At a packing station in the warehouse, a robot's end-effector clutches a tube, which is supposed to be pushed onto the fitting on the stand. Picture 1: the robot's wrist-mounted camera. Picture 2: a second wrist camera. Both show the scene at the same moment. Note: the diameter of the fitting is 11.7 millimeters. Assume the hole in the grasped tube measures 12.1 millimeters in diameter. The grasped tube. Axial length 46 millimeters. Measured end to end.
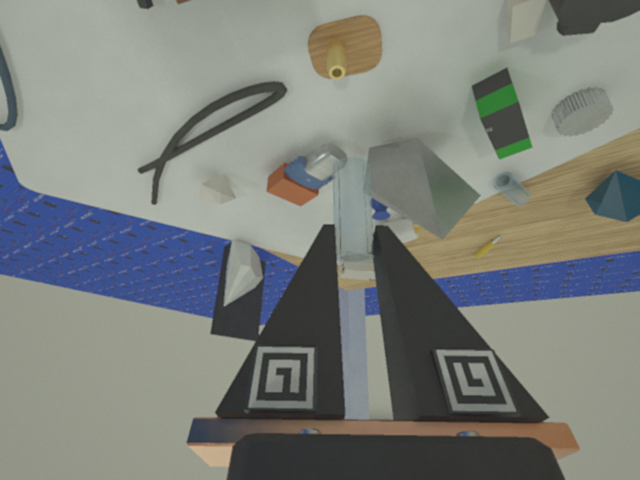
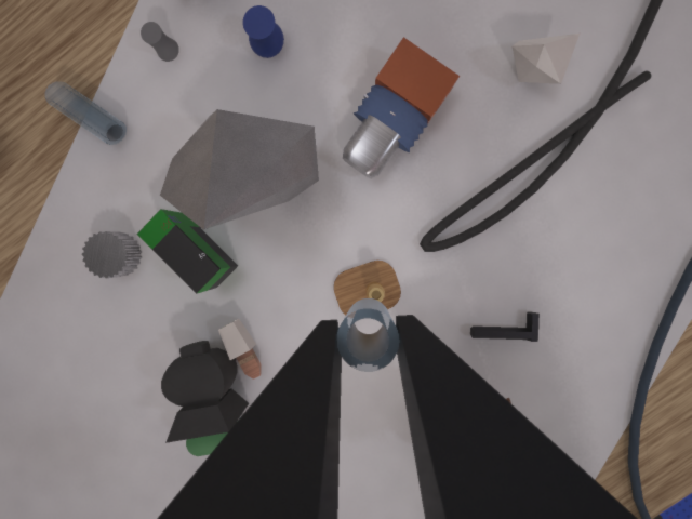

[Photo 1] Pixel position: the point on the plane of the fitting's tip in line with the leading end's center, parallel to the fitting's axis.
(348, 73)
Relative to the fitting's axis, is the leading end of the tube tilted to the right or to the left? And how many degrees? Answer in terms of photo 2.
right, 1.9°
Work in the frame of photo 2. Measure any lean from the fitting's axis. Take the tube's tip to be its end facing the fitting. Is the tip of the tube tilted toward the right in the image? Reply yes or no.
yes
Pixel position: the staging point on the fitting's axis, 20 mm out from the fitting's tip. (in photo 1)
(337, 98)
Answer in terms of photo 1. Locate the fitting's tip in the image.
(336, 72)
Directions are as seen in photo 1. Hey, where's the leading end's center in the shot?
(350, 167)
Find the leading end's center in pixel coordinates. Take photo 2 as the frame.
(368, 319)
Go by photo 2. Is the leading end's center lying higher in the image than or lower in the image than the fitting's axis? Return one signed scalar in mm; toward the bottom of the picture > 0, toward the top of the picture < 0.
0.3
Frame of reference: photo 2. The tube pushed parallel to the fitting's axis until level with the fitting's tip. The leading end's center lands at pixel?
(365, 295)
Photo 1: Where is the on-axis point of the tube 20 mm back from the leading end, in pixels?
(352, 204)
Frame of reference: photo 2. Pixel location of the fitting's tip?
(376, 294)
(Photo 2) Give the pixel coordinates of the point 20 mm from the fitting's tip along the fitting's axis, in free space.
(378, 300)
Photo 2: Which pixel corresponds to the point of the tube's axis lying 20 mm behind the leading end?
(368, 326)
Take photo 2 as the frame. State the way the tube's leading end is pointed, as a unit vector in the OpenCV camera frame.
[0.07, 0.05, 1.00]
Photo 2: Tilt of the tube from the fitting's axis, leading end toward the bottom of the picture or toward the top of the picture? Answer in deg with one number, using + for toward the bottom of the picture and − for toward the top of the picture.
5.4
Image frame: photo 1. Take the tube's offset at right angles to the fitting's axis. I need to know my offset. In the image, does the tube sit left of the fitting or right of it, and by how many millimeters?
Right of it, 6.6 mm
